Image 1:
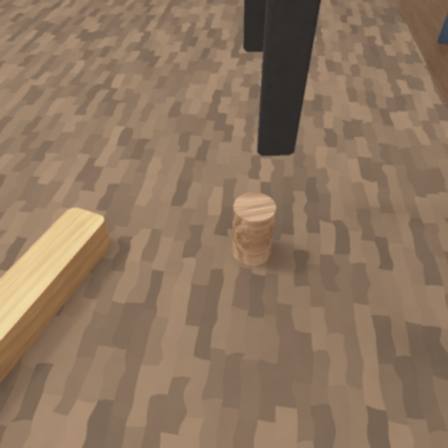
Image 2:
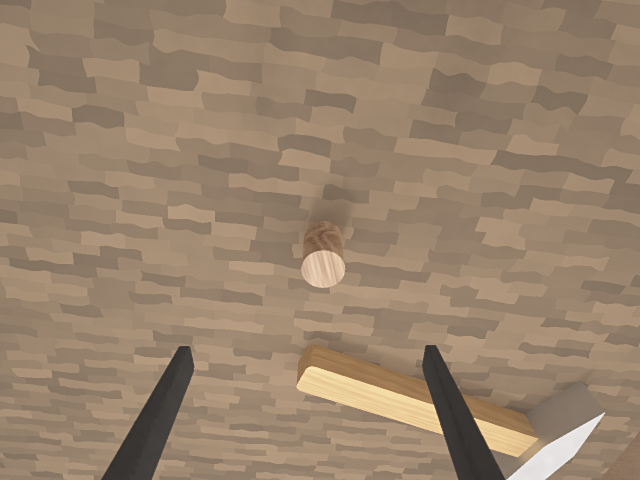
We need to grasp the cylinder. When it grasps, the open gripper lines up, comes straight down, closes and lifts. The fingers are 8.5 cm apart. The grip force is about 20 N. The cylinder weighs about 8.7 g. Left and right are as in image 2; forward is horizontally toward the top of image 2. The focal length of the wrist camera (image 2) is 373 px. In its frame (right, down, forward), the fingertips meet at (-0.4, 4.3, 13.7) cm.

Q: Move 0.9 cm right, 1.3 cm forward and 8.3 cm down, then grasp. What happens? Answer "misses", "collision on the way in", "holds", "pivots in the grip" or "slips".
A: slips
